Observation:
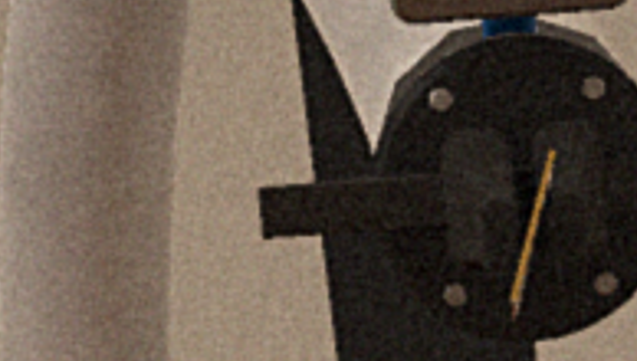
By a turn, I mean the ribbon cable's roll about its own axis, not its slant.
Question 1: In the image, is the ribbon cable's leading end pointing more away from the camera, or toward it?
toward

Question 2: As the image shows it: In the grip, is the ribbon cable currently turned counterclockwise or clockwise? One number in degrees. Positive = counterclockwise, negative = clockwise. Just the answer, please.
-19
